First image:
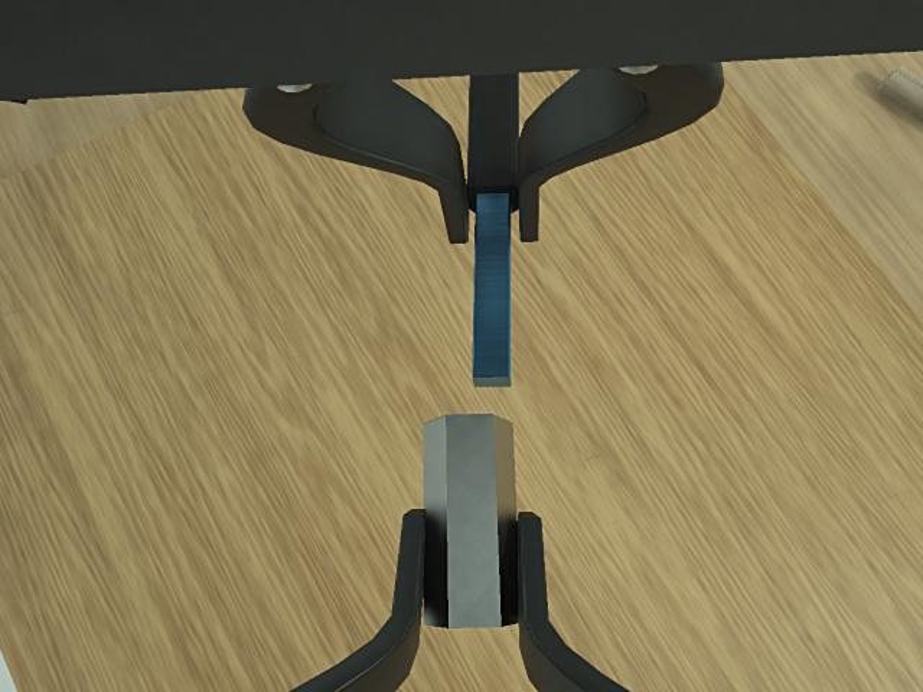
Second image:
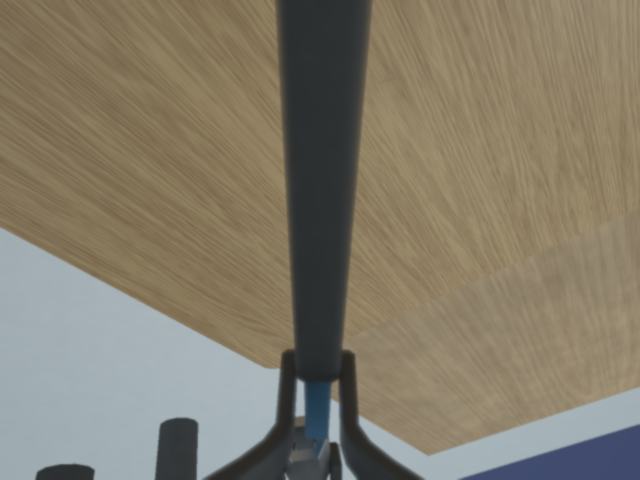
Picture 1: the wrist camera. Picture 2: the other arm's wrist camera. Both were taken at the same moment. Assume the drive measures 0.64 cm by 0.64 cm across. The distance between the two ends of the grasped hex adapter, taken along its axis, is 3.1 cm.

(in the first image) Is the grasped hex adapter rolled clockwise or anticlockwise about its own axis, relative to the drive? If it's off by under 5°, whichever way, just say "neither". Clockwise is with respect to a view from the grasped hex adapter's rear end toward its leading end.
Clockwise
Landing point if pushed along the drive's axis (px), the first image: x=468, y=382
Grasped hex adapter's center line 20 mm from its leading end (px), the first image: x=470, y=548
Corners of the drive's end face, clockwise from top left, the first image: x=471, y=377, x=510, y=377, x=511, y=387, x=474, y=387
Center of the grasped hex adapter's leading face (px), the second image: x=303, y=437
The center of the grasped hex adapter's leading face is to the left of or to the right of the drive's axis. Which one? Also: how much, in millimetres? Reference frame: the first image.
Left, 4 mm
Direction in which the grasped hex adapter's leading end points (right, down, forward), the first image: [-0.02, -0.95, 0.32]
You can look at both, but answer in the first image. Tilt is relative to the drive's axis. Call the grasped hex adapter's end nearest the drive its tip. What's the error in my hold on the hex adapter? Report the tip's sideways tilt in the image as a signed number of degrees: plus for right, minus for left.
-2°
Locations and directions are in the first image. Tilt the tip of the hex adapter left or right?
Right
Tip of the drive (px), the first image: x=492, y=382
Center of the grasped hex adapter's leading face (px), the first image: x=468, y=422
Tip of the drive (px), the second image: x=317, y=427
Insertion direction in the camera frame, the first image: [0.02, -0.95, 0.32]
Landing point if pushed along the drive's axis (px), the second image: x=302, y=427
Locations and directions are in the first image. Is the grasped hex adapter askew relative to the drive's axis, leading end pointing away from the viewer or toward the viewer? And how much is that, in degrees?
0°
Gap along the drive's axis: 7 mm
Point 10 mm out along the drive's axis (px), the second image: x=316, y=441
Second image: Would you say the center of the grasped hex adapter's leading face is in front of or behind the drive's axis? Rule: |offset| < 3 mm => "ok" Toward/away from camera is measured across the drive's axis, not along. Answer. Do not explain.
ok
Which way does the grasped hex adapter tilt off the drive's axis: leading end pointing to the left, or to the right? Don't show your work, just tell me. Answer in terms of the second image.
Left
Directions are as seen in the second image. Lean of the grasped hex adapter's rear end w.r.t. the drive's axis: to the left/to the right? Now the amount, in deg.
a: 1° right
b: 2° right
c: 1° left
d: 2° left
b
